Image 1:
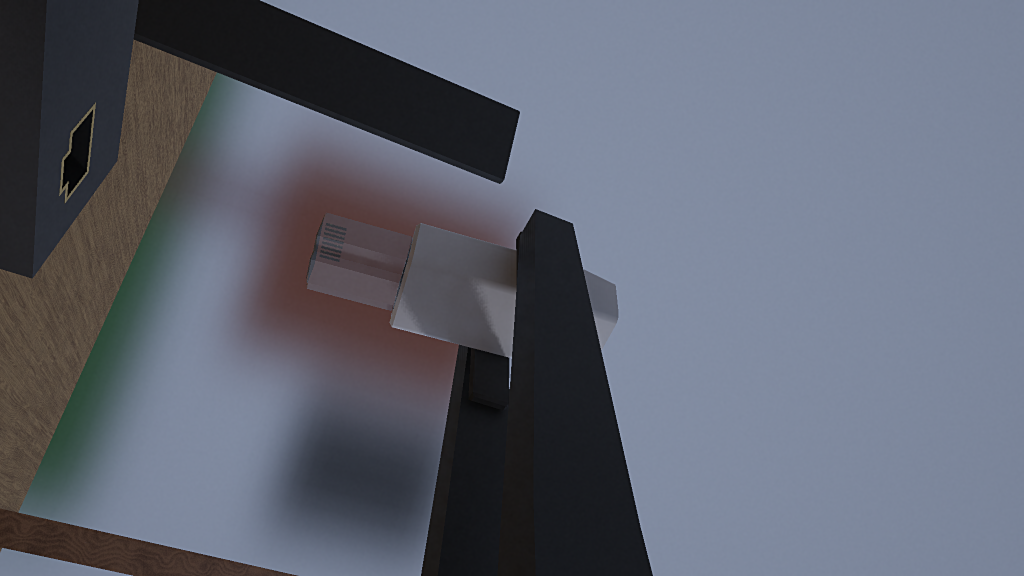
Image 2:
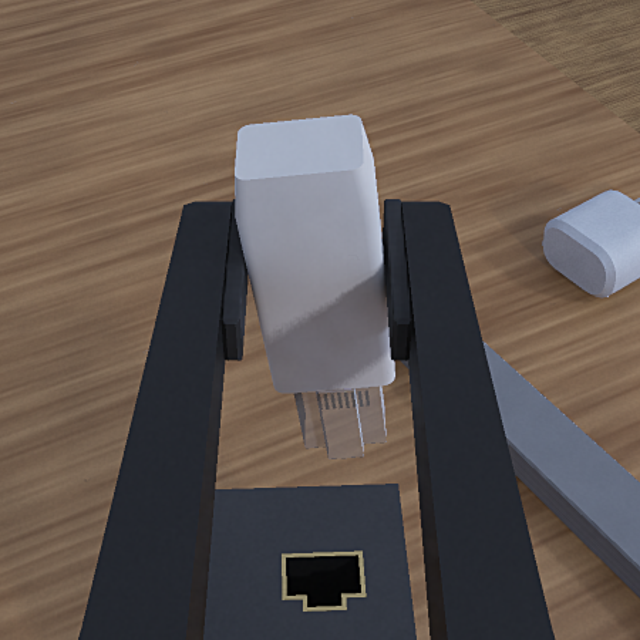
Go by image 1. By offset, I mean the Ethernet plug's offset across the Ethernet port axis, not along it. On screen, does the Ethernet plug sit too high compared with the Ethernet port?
No
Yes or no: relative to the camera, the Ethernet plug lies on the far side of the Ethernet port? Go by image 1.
Yes
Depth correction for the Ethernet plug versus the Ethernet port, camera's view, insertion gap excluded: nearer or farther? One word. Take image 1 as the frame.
nearer
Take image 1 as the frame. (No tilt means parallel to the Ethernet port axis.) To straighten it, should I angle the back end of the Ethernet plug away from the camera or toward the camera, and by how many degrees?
Away from the camera, 6 degrees
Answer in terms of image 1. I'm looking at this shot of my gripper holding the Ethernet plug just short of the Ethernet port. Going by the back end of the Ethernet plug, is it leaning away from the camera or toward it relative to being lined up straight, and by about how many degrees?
Toward the camera, 6°
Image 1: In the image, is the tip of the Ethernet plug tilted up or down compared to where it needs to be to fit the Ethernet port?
down
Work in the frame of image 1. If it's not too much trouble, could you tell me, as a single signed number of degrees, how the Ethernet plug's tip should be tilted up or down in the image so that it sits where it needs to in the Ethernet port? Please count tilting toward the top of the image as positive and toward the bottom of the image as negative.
+4°
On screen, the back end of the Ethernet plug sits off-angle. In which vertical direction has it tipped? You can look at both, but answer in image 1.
Up
